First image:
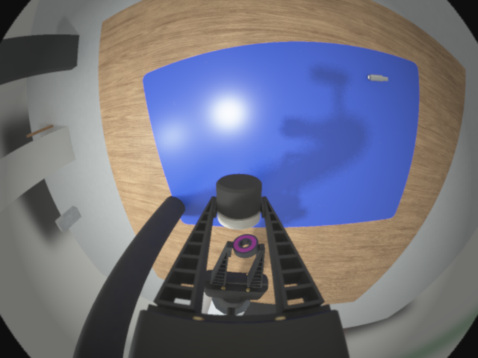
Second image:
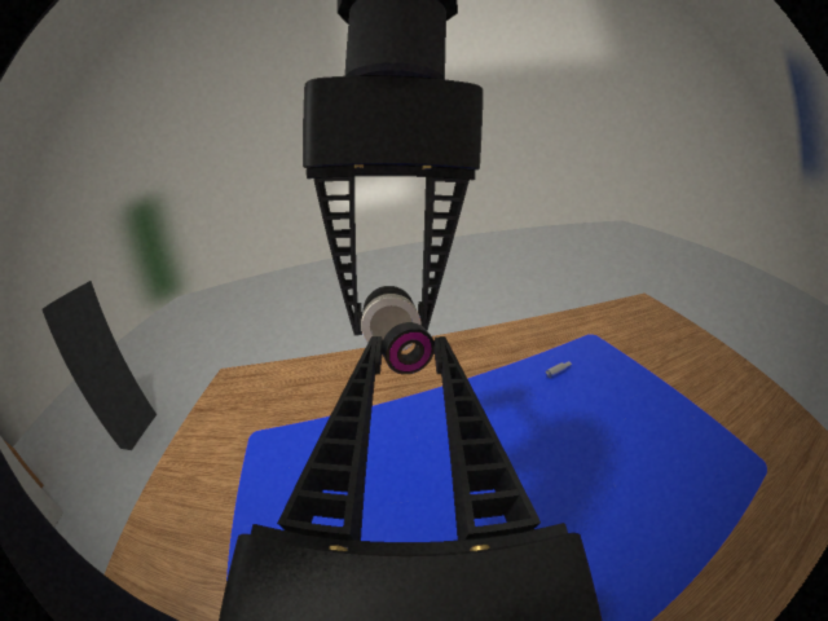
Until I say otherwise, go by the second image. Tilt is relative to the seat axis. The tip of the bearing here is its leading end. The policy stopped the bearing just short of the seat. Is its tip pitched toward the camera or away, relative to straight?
Its tip is pitched toward the camera.
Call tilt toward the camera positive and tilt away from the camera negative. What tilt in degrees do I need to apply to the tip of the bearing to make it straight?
-6°
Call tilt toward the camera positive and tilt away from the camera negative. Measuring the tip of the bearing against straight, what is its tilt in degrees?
+6°
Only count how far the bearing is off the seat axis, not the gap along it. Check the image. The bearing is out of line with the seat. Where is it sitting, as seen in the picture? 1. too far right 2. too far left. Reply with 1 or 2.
1
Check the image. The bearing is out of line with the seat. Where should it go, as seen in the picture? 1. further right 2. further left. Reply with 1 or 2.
2
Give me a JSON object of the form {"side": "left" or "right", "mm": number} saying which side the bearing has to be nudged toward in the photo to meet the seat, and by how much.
{"side": "left", "mm": 5.6}
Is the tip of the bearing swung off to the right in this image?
No.
